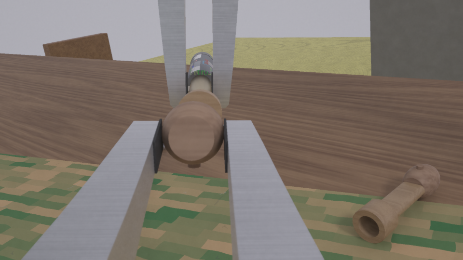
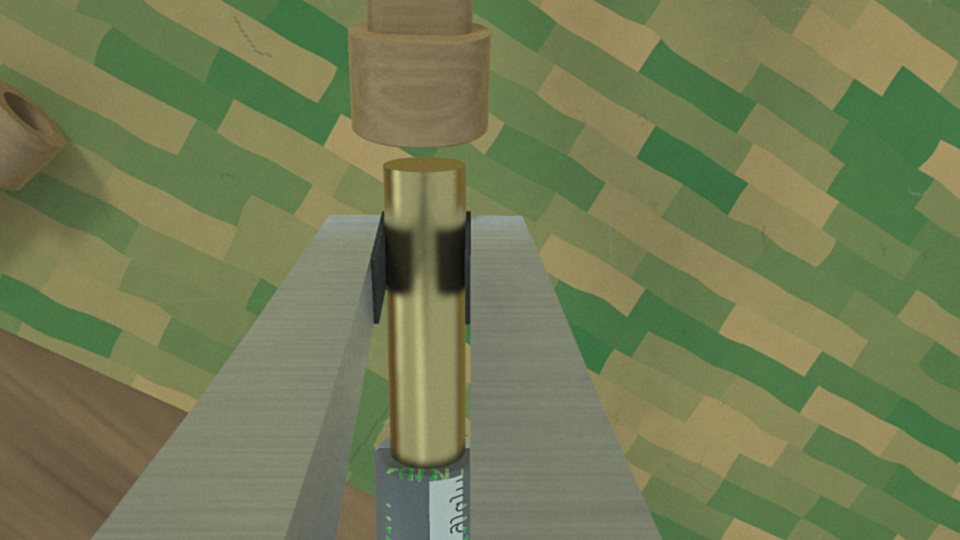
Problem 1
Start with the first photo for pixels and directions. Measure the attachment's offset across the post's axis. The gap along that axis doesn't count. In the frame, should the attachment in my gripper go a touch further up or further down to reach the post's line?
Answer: up

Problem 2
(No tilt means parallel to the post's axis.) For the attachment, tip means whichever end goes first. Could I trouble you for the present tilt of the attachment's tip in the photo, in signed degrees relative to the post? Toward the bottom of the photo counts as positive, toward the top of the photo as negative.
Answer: +8°
